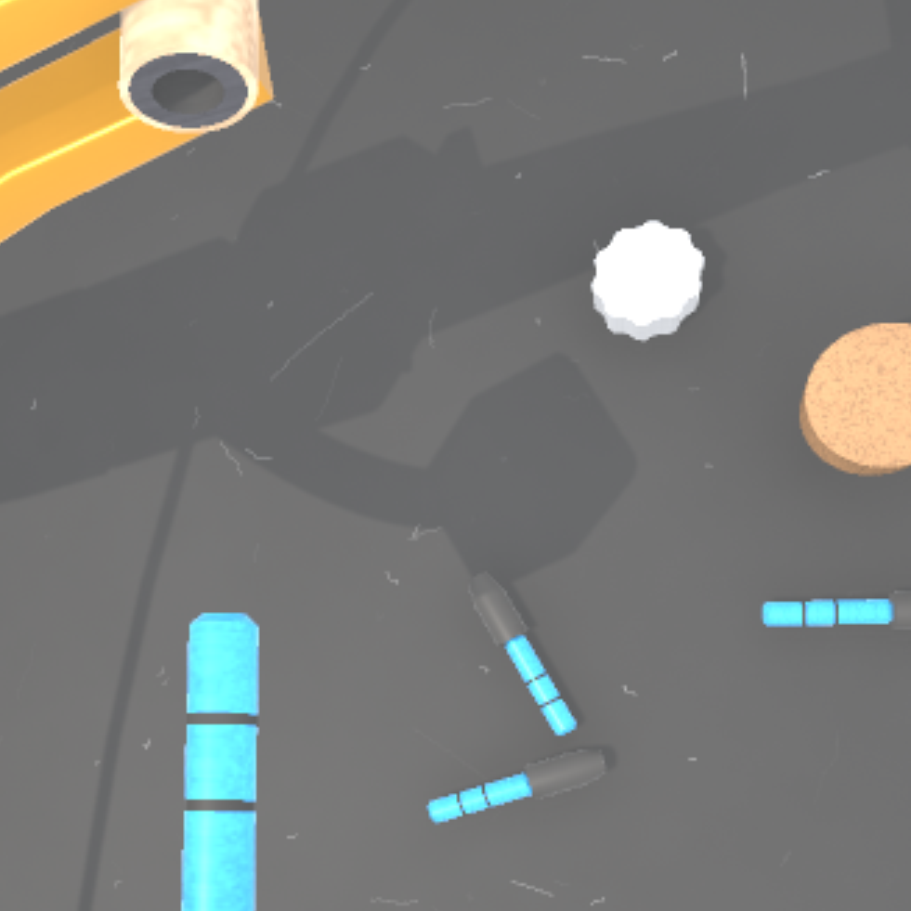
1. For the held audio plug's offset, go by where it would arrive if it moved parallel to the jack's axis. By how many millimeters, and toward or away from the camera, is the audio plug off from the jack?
5.7 mm away from the camera.

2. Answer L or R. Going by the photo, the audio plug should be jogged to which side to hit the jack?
L
